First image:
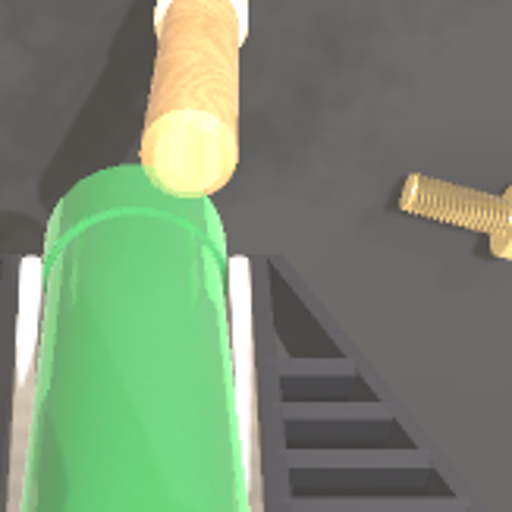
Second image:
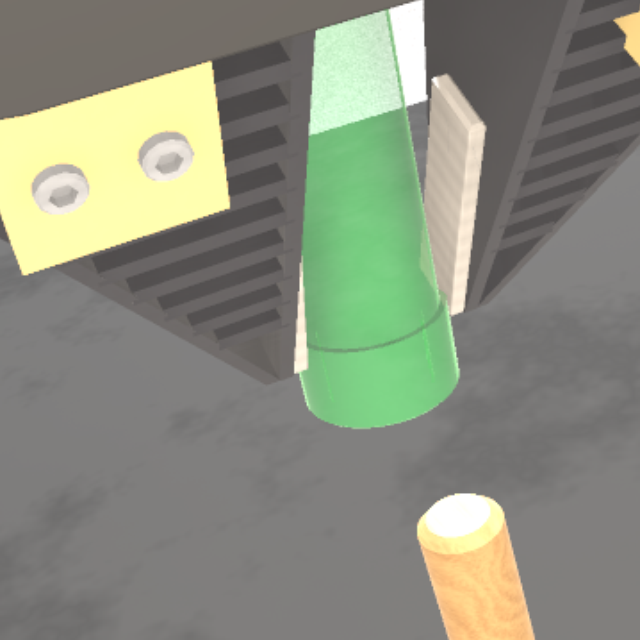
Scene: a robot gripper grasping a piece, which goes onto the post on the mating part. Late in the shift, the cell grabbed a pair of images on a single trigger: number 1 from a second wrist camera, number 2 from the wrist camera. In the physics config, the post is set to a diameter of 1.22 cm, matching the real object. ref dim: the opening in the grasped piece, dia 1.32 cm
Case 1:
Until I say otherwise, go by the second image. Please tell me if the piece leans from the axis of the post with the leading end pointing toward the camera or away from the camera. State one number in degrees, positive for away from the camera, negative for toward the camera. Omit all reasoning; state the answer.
-1.5

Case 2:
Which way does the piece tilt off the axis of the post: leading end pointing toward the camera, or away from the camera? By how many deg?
toward, 1.5°

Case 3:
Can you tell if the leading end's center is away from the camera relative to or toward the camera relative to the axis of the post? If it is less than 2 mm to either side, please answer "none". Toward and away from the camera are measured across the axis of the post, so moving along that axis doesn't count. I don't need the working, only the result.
none

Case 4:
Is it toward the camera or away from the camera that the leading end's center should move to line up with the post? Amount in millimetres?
away, 1.0 mm

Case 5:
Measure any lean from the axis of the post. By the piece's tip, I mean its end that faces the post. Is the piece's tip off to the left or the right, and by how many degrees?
The left, 4.0°

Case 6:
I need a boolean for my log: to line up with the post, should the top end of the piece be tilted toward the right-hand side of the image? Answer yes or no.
no
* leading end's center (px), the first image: [134, 245]
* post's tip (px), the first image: [188, 159]
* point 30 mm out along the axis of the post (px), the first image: [177, 277]
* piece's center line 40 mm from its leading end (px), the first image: [134, 472]
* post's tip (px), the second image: [457, 514]
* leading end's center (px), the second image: [382, 385]
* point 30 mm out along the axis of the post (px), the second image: [406, 329]
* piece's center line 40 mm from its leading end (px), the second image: [315, 70]
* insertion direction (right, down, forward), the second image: [0.24, 0.81, 0.54]
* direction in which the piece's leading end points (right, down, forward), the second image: [0.18, 0.84, 0.51]
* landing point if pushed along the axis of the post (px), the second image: [425, 529]
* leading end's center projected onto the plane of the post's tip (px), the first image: [149, 156]

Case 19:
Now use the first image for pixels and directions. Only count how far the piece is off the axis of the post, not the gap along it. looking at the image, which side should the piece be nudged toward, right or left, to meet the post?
right

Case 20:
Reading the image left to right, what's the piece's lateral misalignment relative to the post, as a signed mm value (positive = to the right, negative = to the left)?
-4.9 mm
